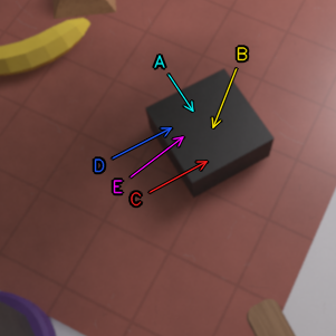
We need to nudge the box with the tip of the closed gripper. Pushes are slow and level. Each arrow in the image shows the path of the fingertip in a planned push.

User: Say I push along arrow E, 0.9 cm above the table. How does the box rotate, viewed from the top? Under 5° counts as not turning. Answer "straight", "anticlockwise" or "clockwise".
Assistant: clockwise
